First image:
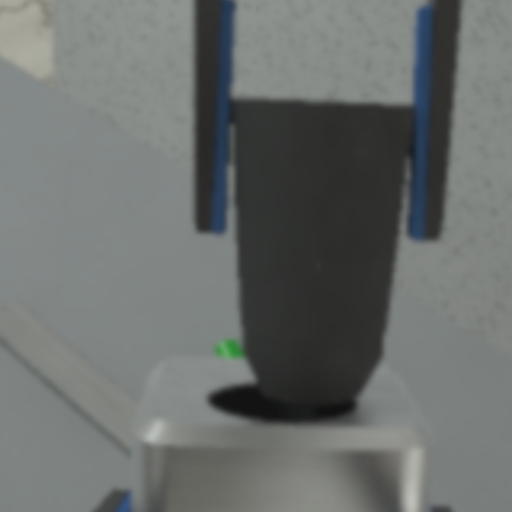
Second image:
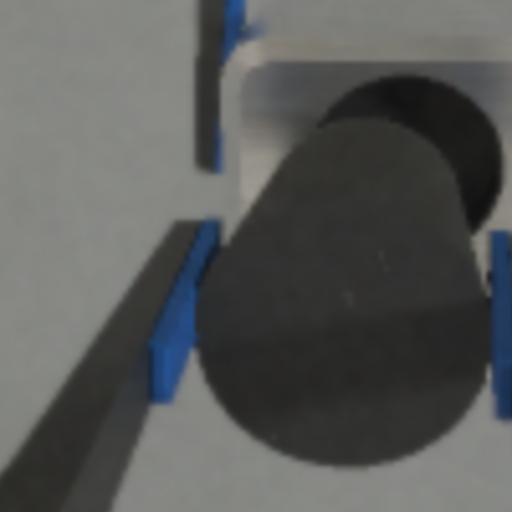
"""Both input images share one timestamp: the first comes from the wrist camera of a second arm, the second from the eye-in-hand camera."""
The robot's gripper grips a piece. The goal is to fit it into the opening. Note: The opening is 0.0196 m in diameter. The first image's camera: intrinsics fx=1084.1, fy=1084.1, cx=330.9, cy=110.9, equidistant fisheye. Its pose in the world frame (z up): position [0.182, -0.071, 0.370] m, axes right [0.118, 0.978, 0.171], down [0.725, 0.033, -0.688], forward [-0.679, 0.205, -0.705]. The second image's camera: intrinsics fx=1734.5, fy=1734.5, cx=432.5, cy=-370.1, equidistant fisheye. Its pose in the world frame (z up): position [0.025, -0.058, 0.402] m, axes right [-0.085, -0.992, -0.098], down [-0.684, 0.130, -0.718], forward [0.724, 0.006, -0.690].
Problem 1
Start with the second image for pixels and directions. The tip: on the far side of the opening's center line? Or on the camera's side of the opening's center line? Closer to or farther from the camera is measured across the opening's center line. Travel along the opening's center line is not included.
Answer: Far side
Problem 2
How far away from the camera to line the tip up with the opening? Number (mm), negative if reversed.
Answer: -3
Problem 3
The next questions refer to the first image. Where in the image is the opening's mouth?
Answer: (282, 401)
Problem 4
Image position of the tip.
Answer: (310, 390)
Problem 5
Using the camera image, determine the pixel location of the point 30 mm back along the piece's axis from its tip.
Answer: (319, 171)
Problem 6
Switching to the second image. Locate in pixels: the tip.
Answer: (367, 192)
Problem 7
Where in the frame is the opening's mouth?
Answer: (405, 169)
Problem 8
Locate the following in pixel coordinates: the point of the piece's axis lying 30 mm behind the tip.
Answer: (349, 296)
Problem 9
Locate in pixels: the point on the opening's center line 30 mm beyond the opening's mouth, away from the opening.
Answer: (396, 268)
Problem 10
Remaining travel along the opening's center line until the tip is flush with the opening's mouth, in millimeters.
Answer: 1 mm
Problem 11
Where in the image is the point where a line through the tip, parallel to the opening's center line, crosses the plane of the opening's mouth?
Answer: (367, 189)
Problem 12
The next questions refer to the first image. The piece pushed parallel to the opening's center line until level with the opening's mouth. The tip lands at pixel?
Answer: (310, 397)
